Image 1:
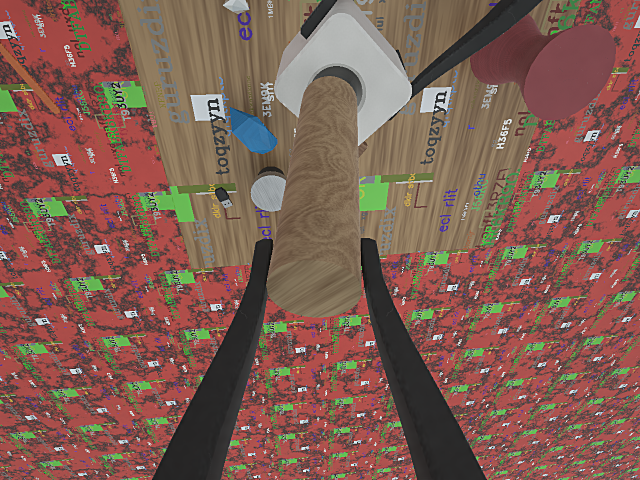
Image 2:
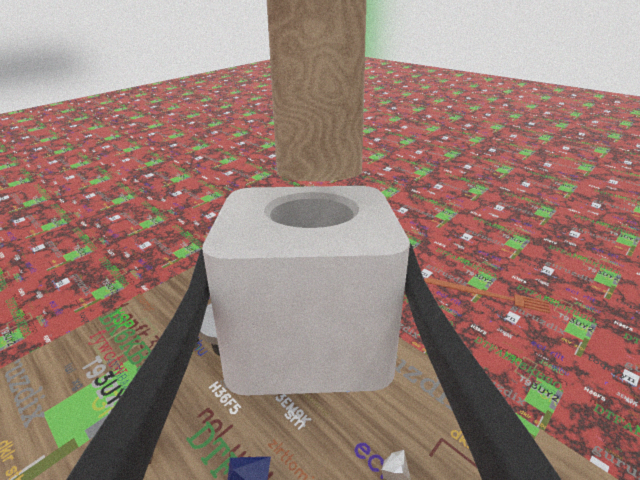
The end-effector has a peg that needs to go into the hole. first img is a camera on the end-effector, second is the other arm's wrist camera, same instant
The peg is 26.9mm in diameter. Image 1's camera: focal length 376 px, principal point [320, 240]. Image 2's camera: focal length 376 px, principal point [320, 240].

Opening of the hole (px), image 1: [335, 95]
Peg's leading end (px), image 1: [329, 103]
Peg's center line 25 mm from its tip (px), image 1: [327, 130]
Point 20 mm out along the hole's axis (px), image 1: [336, 111]
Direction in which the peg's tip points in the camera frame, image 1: [0.06, -0.72, 0.69]
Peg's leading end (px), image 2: [319, 171]
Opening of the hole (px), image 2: [311, 208]
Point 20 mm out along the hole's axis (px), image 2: [310, 146]
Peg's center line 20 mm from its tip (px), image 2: [318, 104]
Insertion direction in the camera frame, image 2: [0.00, 0.89, 0.45]
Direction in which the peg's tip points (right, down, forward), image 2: [0.02, 0.92, 0.38]
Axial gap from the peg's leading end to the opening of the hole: 11.6 mm
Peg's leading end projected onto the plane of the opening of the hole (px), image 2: [319, 205]
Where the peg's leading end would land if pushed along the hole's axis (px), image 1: [329, 94]

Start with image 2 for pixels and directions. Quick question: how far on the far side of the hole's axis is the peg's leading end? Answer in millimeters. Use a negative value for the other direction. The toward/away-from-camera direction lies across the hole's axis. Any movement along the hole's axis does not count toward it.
+2.2

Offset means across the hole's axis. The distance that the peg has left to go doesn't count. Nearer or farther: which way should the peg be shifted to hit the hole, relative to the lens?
Nearer

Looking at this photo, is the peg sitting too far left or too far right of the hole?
It's sitting too far right.

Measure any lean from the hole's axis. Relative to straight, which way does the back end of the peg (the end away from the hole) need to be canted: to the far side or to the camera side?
Camera side
